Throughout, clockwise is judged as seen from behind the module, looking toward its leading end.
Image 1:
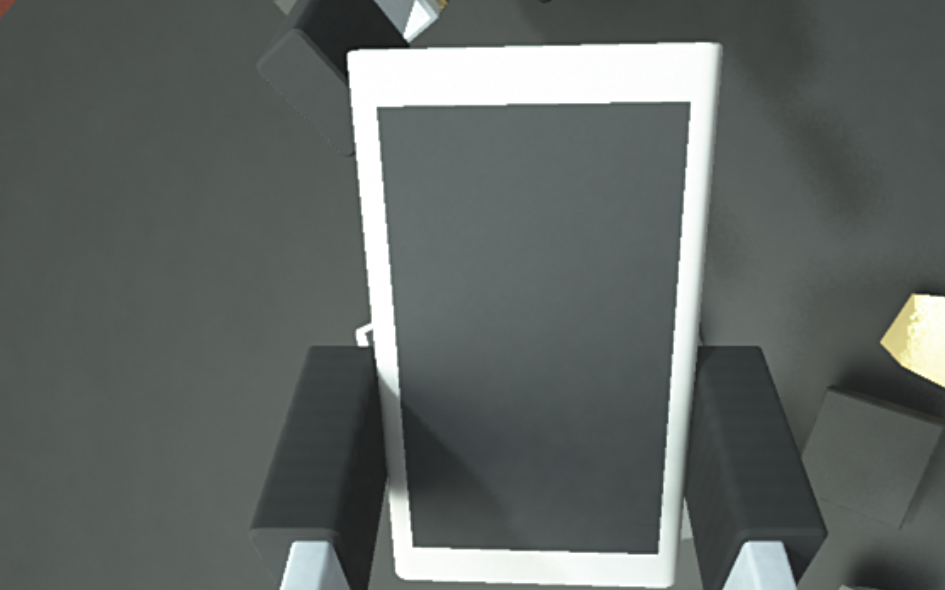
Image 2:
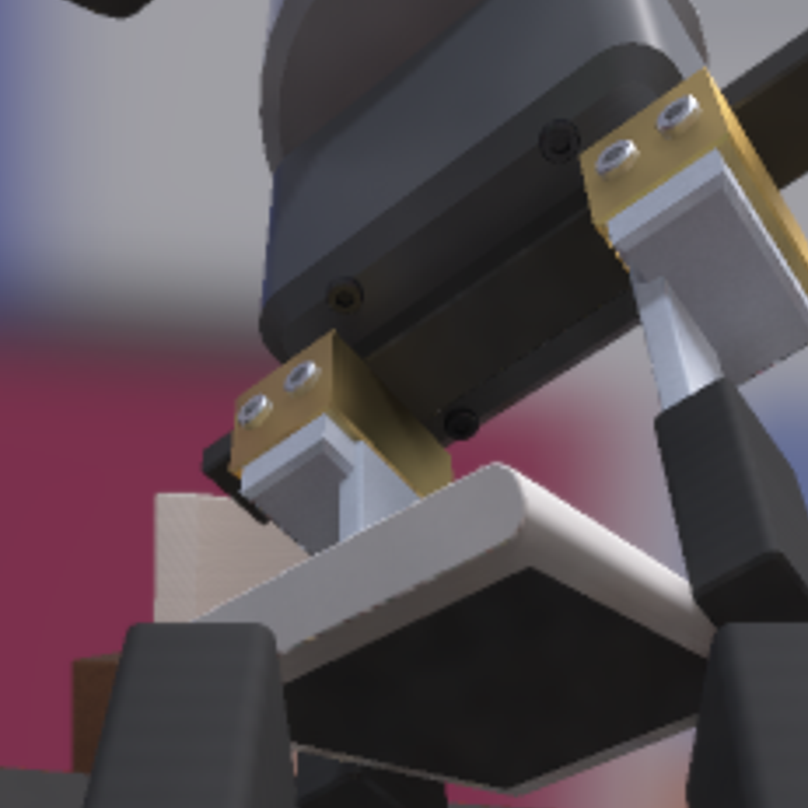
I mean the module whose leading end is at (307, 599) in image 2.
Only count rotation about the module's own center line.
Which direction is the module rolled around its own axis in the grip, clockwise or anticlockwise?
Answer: anticlockwise

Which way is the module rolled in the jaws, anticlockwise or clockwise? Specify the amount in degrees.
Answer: 4° anticlockwise
